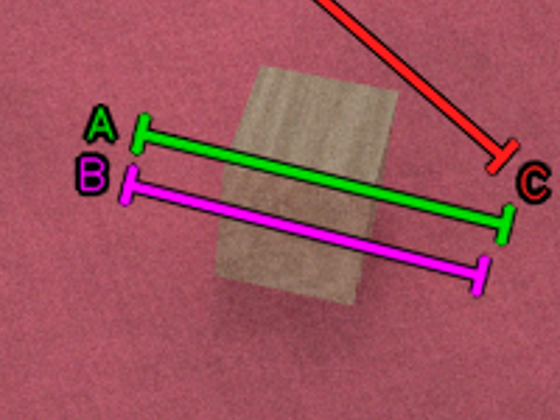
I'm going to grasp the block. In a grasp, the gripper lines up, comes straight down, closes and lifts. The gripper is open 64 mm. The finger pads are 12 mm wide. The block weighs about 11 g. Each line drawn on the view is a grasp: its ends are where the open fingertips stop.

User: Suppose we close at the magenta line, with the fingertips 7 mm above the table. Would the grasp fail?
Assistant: No.
